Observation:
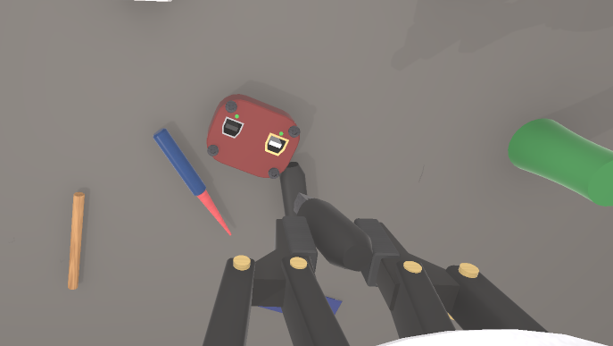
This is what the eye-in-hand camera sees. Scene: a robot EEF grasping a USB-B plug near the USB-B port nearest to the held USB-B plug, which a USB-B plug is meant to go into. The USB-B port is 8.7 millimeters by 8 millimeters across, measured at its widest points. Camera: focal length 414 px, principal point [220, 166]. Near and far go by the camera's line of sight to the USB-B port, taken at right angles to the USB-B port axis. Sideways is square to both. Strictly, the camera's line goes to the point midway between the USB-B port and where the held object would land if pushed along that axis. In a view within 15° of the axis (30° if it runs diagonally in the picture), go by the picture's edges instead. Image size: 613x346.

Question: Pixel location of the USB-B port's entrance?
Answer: [275, 145]
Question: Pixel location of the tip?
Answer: [303, 204]
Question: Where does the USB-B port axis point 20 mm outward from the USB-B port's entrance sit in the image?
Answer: [280, 158]
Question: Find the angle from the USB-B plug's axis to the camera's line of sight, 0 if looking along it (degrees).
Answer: 28
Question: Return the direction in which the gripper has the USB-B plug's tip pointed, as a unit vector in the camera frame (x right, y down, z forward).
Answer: [-0.15, -0.26, 0.96]
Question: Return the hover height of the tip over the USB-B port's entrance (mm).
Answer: 65
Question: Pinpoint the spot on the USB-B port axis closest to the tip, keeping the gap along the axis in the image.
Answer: [296, 201]
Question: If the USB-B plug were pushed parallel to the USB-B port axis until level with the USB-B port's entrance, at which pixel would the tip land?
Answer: [281, 146]
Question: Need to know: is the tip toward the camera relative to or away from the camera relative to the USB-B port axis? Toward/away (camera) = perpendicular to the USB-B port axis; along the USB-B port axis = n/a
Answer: Away
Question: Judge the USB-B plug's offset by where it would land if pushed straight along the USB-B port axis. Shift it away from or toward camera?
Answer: Toward
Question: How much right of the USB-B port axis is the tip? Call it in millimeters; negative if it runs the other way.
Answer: 2
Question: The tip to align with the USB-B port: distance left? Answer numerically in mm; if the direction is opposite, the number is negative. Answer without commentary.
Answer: 2
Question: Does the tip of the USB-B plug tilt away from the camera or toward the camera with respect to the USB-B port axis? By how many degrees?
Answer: 3 degrees away
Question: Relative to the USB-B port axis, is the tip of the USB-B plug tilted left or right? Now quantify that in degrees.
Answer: 11 degrees left
